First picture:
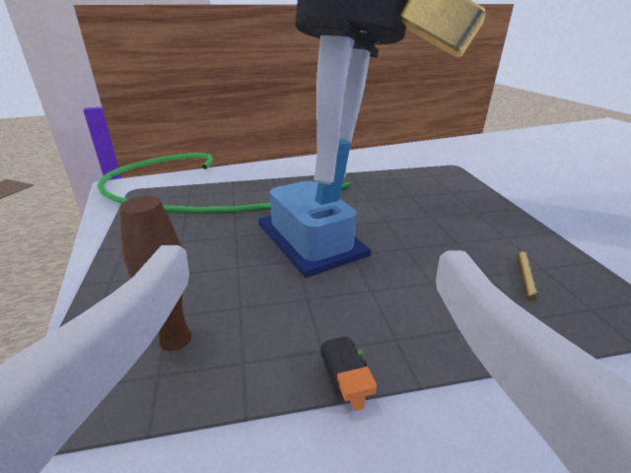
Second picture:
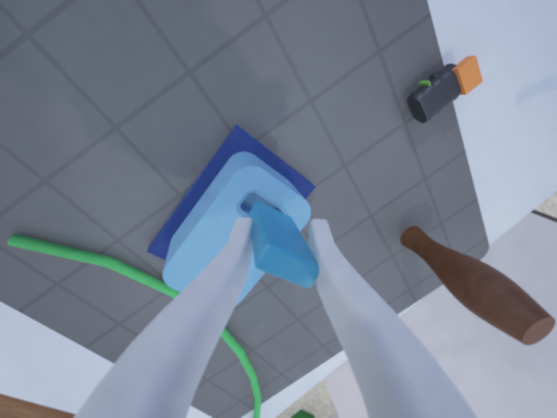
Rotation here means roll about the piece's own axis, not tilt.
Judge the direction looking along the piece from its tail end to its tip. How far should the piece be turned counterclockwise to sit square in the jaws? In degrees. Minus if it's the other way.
27

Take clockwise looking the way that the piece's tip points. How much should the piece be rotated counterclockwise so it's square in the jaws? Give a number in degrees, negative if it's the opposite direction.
27

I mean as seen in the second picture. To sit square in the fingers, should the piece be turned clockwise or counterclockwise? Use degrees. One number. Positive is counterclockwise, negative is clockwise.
27
